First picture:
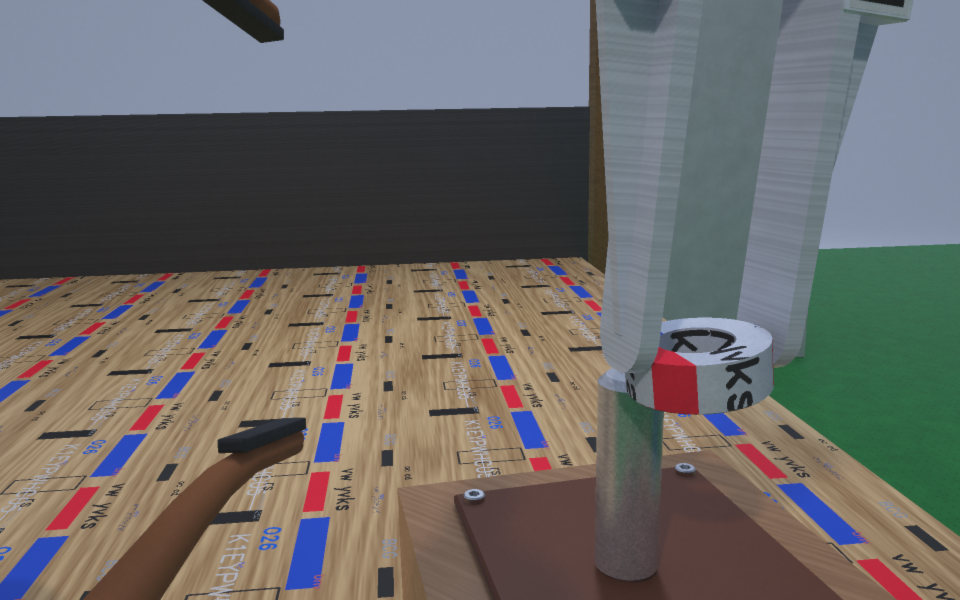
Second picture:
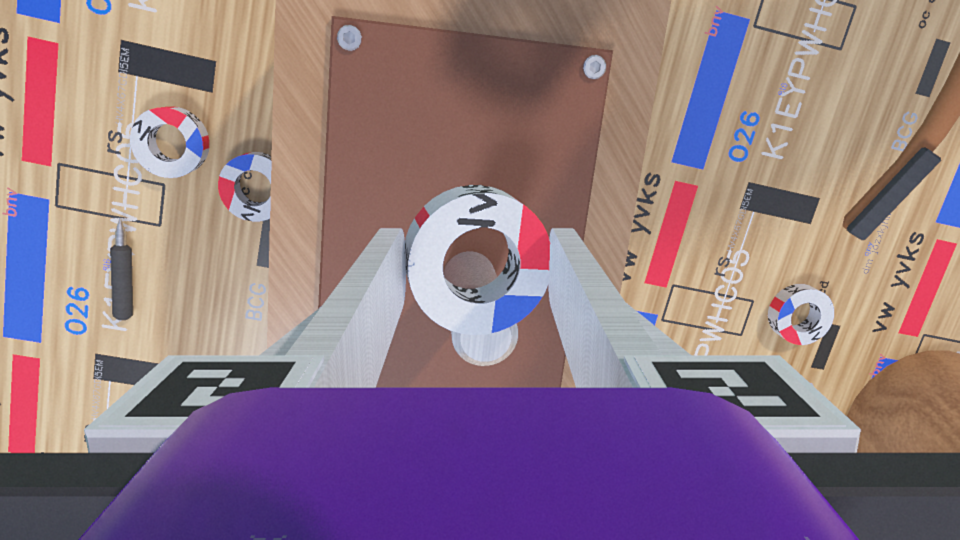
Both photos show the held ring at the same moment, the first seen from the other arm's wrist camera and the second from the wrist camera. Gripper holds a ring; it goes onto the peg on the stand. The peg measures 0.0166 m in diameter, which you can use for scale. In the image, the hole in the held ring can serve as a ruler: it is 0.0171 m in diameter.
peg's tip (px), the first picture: (631, 374)
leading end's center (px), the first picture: (698, 385)
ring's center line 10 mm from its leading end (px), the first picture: (695, 343)
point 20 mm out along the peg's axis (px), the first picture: (633, 296)
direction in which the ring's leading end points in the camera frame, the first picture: [0.13, 0.96, 0.26]
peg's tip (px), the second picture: (486, 338)
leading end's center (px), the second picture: (472, 253)
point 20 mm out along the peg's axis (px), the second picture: (495, 372)
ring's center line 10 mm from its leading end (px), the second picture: (481, 265)
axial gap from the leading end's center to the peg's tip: 4.1 mm
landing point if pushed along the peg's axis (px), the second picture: (470, 248)
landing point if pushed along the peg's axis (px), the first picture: (697, 402)
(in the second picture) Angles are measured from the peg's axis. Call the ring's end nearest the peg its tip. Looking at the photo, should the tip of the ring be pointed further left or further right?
It should be pointed further right.
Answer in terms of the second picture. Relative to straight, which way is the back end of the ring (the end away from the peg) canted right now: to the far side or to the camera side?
Far side
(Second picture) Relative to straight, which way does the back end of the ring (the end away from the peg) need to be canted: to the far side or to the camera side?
Camera side
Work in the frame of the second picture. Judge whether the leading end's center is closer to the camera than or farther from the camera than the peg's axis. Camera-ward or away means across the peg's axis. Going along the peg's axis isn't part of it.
closer
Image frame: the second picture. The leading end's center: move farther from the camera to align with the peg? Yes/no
yes
